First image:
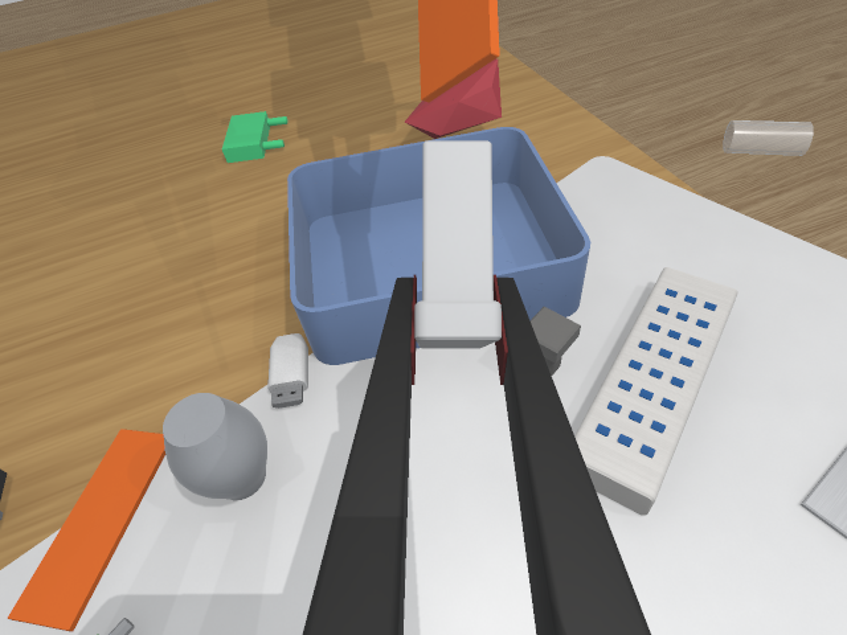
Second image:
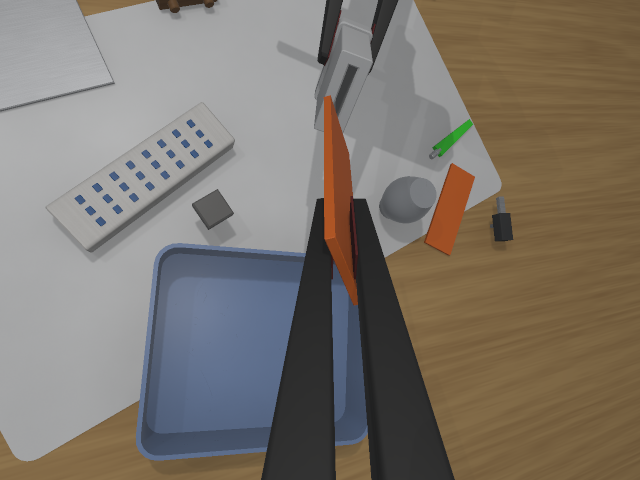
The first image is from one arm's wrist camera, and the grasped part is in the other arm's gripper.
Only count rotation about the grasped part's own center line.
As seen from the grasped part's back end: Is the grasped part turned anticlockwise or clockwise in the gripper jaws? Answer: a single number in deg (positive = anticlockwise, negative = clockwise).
18
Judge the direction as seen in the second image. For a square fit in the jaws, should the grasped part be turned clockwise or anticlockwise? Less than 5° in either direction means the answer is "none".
Clockwise
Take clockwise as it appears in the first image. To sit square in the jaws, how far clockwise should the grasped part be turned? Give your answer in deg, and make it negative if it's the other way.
-18
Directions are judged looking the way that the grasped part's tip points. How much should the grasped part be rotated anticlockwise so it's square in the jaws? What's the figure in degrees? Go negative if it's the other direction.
-18
